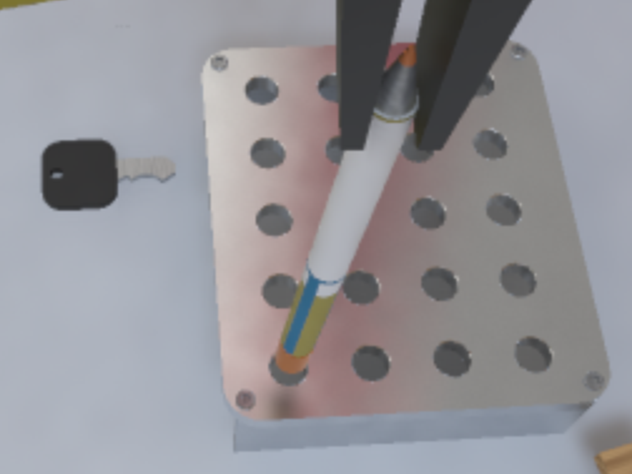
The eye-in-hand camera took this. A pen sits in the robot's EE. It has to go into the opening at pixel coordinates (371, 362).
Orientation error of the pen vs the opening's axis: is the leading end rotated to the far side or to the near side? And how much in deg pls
1° to the far side
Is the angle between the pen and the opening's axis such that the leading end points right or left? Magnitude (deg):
3° left
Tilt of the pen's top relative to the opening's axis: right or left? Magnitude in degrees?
3° right
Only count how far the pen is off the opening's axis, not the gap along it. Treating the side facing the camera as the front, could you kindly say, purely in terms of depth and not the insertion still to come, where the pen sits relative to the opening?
In front of it
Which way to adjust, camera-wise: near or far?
Far.
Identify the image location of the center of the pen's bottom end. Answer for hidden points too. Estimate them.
(291, 358)
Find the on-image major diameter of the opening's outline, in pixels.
38
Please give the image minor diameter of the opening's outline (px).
35
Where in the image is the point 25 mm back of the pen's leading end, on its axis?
(304, 323)
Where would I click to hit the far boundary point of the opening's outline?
(376, 346)
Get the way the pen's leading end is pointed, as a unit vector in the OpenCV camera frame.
[-0.08, 0.43, 0.90]
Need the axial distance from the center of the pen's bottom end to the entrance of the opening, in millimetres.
17
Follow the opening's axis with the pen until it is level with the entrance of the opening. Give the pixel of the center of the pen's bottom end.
(285, 381)
